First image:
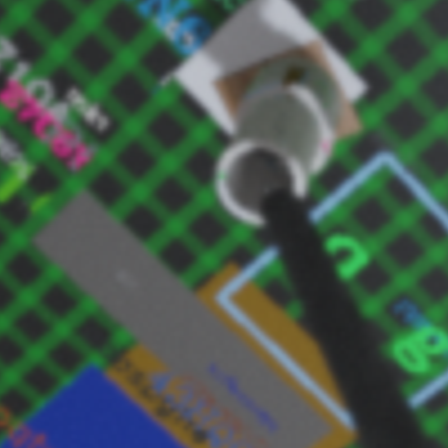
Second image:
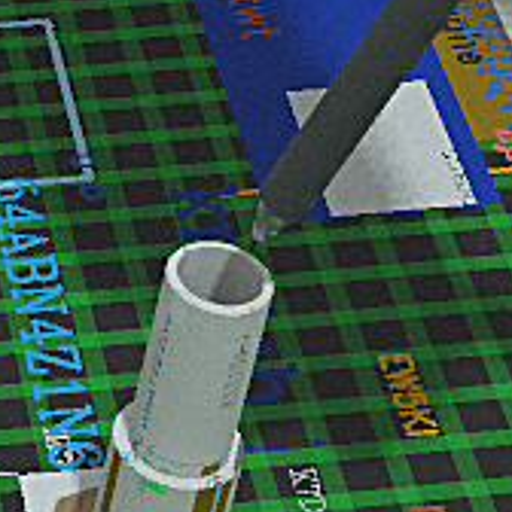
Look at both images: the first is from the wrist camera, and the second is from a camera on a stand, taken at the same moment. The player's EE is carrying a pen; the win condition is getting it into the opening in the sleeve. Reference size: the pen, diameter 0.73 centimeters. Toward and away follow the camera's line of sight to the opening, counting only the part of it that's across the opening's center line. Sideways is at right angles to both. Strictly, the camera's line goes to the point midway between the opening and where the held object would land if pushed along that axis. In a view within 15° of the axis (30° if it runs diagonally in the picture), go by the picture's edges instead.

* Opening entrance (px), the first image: [260, 182]
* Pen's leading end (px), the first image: [270, 185]
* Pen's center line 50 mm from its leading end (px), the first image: [330, 309]
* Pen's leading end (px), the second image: [250, 247]
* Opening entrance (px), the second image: [220, 275]
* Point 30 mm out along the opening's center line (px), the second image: [263, 102]
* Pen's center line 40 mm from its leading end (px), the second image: [379, 65]
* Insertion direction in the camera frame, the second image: [-0.15, 0.85, 0.51]
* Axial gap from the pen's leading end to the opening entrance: 5.8 mm
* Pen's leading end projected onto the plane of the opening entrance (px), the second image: [241, 280]
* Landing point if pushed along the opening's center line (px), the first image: [275, 175]
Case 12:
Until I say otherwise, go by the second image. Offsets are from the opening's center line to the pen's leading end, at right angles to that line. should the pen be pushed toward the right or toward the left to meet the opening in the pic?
toward the left
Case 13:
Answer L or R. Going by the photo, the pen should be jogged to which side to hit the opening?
L
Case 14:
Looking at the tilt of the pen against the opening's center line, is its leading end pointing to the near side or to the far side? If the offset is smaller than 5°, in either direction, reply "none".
Far side
